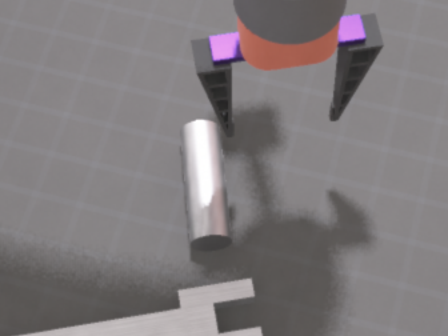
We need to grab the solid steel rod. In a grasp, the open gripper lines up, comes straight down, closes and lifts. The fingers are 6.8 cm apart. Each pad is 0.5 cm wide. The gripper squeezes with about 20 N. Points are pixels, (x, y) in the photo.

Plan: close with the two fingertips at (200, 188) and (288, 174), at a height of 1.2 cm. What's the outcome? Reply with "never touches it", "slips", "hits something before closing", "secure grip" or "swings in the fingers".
hits something before closing
